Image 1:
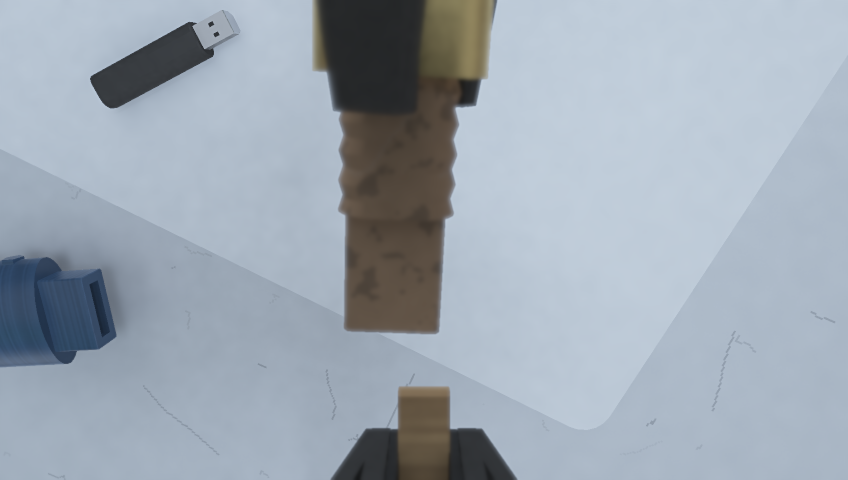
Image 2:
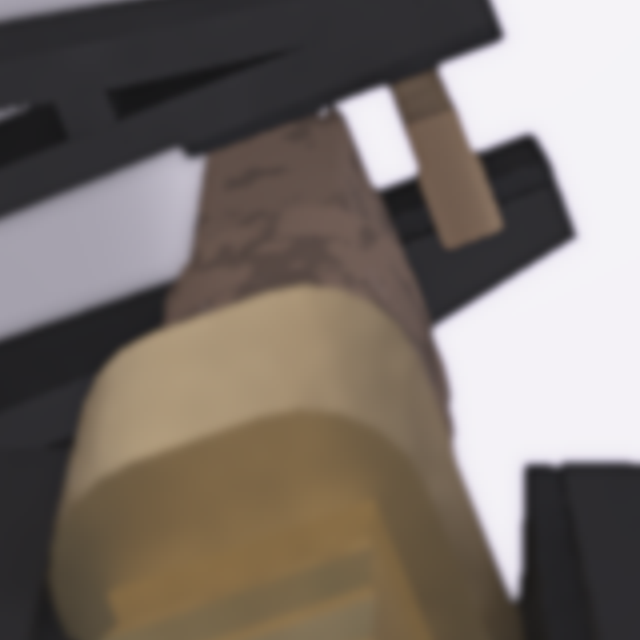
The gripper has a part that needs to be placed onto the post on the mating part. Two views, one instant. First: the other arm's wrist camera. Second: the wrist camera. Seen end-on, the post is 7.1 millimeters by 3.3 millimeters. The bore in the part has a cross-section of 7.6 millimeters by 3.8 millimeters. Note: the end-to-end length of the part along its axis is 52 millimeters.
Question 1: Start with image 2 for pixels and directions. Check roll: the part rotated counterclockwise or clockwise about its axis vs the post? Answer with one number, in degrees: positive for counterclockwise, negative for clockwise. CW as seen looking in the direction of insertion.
0.9
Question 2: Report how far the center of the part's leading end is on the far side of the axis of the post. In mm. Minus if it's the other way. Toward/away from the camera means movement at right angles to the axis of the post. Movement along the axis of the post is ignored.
-3
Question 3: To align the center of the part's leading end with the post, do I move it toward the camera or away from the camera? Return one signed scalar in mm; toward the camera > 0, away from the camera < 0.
-3
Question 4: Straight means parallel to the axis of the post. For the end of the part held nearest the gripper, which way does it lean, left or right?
left
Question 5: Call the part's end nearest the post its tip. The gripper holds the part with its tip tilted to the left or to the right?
The tip is tilted to the right.
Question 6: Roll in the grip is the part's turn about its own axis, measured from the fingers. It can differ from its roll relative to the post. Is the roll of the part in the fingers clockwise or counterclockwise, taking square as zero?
counterclockwise
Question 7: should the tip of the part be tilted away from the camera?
yes
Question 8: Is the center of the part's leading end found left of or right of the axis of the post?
left
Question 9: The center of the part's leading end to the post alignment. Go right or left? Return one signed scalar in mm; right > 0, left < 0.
7
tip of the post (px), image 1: [423, 391]
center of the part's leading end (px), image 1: [392, 321]
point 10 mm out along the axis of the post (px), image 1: [423, 321]
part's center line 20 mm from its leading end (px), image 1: [398, 157]
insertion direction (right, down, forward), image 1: [0.00, 0.98, 0.17]
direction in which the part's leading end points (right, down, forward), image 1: [-0.04, 0.96, 0.26]
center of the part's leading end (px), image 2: [313, 232]
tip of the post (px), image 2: [452, 178]
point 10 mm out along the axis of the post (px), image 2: [476, 237]
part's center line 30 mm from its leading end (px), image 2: [304, 552]
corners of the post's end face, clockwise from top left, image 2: [400, 128], [458, 106], [503, 228], [445, 250]
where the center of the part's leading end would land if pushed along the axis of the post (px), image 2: [299, 161]
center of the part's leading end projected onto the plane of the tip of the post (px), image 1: [393, 415]
